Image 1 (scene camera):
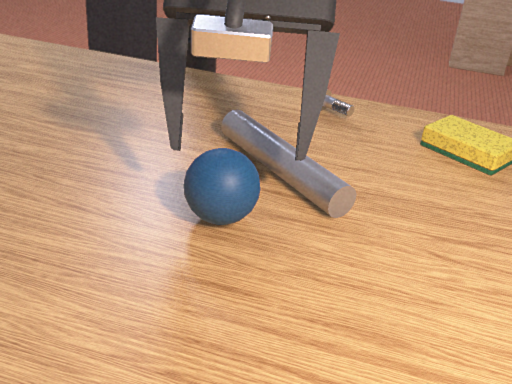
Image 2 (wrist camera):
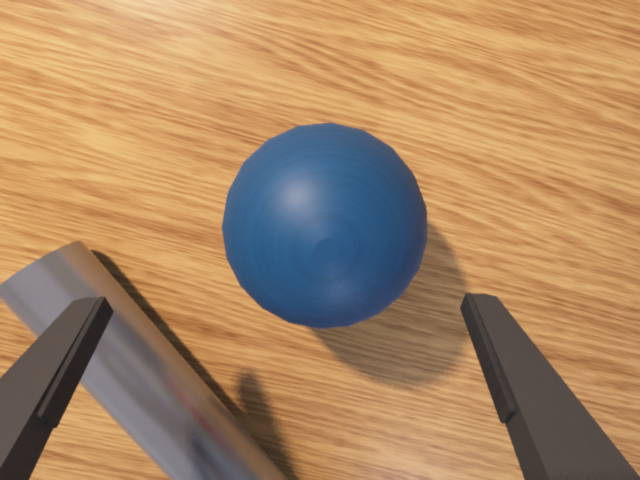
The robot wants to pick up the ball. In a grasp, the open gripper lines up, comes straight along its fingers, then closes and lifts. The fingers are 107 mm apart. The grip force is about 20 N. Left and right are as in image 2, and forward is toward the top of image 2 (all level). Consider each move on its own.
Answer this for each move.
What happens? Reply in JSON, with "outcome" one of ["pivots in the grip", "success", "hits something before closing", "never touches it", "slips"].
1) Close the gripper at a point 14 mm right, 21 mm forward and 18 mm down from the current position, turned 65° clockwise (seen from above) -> {"outcome": "success"}
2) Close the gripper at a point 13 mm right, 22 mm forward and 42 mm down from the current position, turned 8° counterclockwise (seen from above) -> {"outcome": "success"}
